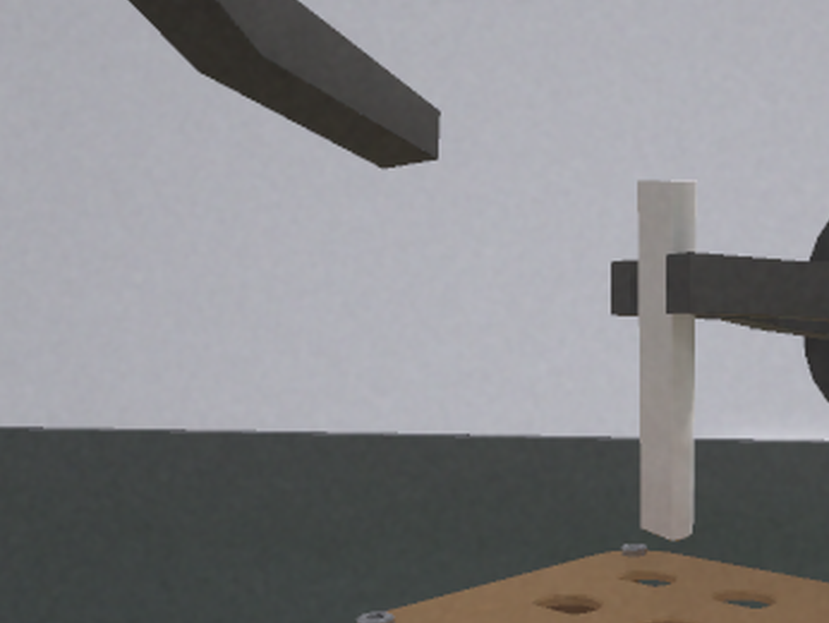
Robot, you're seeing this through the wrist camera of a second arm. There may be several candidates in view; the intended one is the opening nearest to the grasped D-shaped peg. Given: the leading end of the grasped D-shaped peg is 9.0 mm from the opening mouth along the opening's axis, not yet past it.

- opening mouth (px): (647, 578)
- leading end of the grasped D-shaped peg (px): (666, 530)
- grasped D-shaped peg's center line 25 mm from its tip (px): (666, 400)
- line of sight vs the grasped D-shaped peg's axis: 66 degrees
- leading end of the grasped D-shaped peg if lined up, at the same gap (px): (647, 530)
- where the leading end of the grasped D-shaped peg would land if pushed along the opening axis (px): (666, 577)
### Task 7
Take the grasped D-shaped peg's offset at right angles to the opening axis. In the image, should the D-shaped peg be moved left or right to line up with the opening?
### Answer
Left
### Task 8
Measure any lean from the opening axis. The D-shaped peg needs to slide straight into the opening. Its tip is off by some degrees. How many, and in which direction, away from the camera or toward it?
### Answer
12 degrees, away from the camera.
